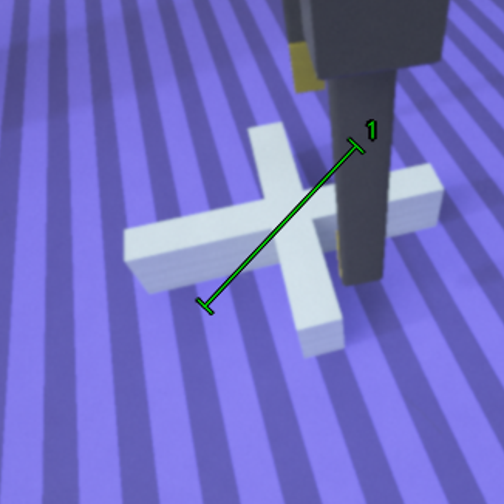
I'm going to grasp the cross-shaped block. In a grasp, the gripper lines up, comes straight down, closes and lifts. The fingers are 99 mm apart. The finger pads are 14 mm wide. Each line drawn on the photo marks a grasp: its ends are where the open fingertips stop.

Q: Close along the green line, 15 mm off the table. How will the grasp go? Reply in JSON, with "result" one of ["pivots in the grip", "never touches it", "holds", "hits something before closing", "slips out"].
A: {"result": "holds"}
